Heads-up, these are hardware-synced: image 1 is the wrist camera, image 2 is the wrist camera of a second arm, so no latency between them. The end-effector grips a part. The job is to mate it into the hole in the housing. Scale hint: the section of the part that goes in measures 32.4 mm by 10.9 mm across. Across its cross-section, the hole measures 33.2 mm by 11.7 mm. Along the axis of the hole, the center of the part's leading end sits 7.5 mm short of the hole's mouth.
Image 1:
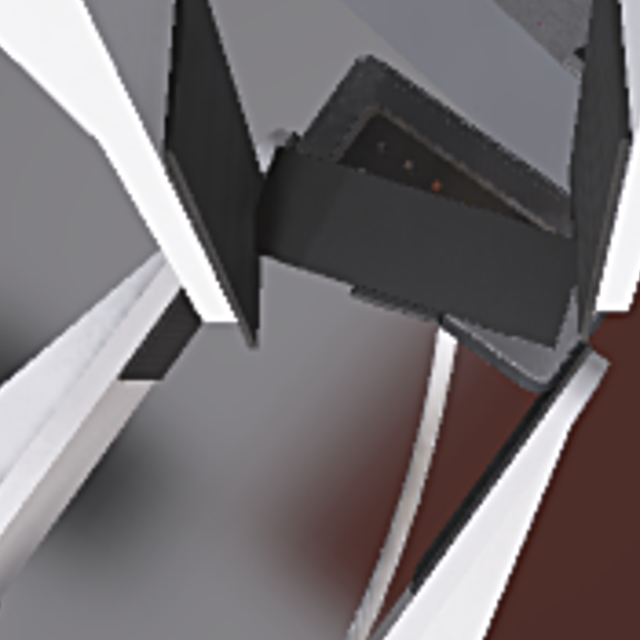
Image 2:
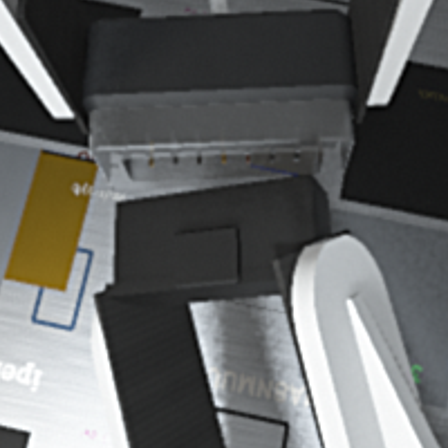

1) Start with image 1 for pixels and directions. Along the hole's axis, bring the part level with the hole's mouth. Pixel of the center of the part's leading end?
(423, 263)
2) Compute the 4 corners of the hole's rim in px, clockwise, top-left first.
(371, 99), (593, 257), (536, 335), (315, 177)
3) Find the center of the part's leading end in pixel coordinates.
(420, 258)
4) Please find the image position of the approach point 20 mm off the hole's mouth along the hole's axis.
(451, 194)
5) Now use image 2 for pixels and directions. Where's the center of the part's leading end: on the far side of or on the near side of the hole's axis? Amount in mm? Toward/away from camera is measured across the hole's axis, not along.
6.7 mm to the near side
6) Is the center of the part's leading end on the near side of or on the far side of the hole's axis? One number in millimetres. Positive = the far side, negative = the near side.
-6.7
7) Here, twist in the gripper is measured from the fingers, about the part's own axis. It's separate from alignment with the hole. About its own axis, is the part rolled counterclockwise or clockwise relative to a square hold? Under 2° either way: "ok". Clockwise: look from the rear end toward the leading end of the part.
Clockwise
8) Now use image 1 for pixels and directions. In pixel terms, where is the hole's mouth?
(454, 217)
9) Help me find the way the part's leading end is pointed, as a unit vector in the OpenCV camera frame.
[0.05, 0.01, 1.00]
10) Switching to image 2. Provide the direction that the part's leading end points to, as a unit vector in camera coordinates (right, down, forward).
[-0.02, -0.92, 0.38]
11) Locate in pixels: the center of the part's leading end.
(220, 197)
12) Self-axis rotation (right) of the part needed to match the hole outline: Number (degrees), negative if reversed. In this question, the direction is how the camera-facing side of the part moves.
18
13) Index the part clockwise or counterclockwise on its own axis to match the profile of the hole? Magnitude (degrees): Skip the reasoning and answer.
18° clockwise
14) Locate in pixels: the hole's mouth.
(223, 167)
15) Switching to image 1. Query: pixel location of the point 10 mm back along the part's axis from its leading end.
(416, 250)
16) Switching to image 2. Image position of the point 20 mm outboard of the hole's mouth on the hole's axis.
(226, 285)
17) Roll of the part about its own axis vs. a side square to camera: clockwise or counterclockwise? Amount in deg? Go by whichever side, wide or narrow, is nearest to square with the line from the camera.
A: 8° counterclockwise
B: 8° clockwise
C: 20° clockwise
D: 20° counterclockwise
D
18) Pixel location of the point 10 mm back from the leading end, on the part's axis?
(222, 260)
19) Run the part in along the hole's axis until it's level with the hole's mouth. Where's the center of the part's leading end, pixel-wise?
(219, 152)
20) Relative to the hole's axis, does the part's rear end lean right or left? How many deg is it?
0°
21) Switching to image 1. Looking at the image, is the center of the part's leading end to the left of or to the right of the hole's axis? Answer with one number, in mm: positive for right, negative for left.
-3.7
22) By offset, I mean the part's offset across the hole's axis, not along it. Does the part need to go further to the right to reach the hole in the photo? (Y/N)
Y
